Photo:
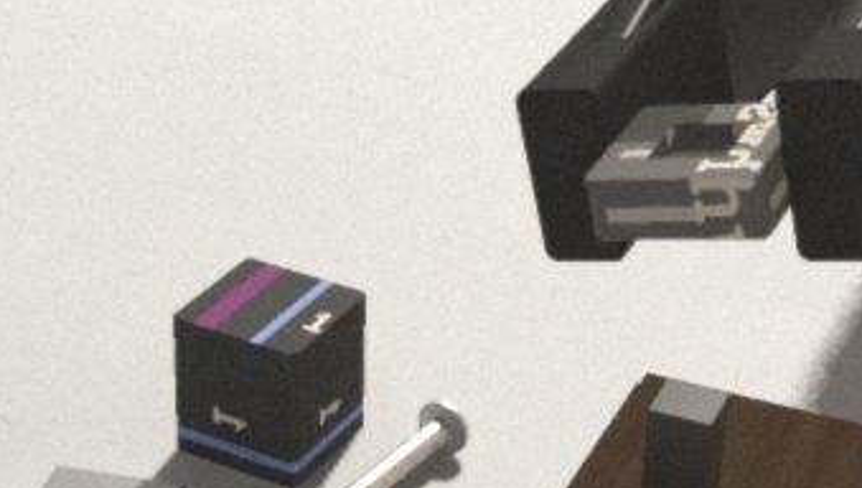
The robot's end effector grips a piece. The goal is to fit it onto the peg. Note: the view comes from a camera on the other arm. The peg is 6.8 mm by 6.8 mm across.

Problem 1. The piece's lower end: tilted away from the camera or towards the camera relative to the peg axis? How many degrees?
3 degrees towards

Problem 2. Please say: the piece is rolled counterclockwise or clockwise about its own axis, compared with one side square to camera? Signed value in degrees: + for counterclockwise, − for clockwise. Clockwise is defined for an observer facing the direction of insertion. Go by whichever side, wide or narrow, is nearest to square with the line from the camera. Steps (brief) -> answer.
Across its lower end, its midline runs from [625, 203] to [796, 200]
Square to the camera, that would run from [619, 217] to [800, 186]
So it's rolled about 22° clockwise
Answer: -22

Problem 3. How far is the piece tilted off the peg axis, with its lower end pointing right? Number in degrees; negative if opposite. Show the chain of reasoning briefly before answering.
Lower end at [709, 201]
10 mm back along its center line: [694, 108]
If it were straight, that would be at [719, 110]
The difference has a component of 25.1 px left
At about 10.28 px/mm, that's 25.1 / 10.28 = 2.4 mm
Its top leans asin(2.4 / 10) = 14° that way, so its lower end points right
Answer: +14

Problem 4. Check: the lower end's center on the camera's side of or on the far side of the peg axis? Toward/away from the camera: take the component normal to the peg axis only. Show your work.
Lower end at [709, 201], peg at [689, 400]
Gap along the axis ≈ 24.1 mm
Pushed straight on, it lands at [687, 405]
Its miss has a component of 4.7 px towards the camera
Scale that way ≈ 5.03 px/mm
Offset = 4.7 / 5.03 = 0.9 mm
Answer: camera's side

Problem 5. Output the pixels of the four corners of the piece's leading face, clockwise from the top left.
[654, 165], [822, 162], [769, 241], [594, 242]

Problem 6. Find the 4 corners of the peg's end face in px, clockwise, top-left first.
[668, 378], [729, 392], [710, 424], [648, 409]

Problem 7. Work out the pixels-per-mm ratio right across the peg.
9.5

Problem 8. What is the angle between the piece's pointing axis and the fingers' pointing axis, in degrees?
90

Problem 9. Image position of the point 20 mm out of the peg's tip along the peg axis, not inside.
[707, 233]

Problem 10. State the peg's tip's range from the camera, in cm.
25.0 cm

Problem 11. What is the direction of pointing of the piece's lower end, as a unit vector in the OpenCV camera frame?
[0.20, 0.87, 0.46]

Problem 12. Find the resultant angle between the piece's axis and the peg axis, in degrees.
14
